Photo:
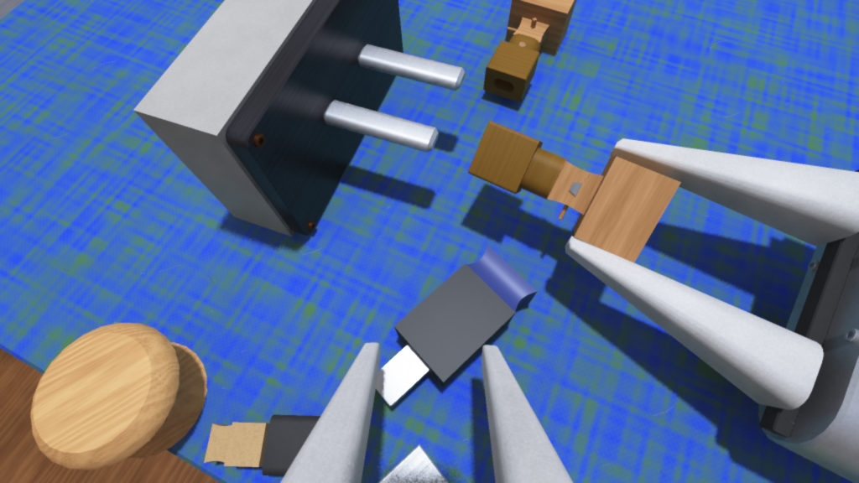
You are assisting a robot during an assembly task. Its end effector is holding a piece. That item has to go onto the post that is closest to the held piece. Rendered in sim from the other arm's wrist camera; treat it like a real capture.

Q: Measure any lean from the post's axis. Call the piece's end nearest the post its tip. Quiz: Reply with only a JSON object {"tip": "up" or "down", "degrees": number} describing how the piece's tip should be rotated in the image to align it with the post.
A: {"tip": "down", "degrees": 7}
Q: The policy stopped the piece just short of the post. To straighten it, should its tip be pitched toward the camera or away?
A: Its tip should be pitched toward the camera.
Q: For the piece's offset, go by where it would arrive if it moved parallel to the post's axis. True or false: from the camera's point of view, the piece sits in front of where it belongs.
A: False
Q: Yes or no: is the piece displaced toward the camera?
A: No
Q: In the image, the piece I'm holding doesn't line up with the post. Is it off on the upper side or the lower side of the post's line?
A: upper
